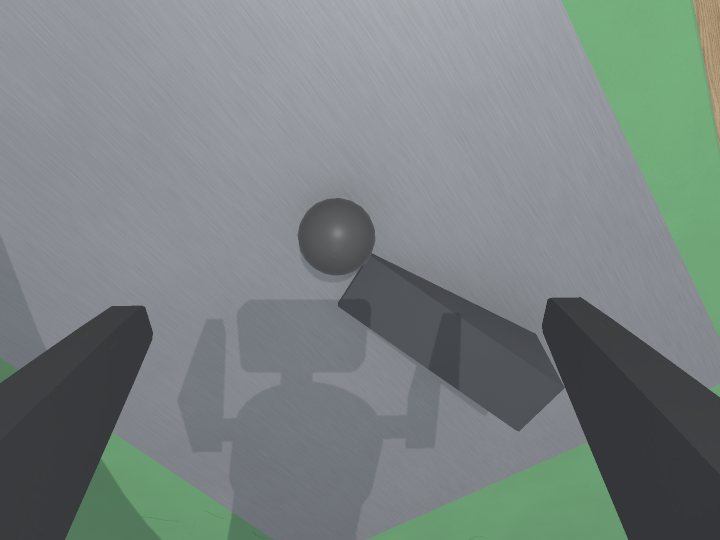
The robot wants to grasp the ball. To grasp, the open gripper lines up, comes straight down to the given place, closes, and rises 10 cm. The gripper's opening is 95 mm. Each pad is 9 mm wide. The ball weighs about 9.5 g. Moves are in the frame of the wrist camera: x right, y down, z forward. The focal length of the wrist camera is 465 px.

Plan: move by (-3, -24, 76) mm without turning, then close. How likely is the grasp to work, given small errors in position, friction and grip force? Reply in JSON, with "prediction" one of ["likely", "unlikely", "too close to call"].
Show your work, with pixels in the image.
Open fingertips: (226, 241) and (460, 236)
Their height above the table: 16 mm
Way in: clear.
The fingers overlap it by 15 mm from their tips.
Width at the pads: 30 mm
Once gripped, the pads press on it head-on.
Weight: about 9.5 g
Center of mass: (336, 236), 1 mm horizontally from the middle of where it's gripped
The pads can hold that.
Answer: {"prediction": "likely"}

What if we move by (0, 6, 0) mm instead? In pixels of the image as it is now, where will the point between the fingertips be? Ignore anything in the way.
(346, 342)

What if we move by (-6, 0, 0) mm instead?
(323, 314)
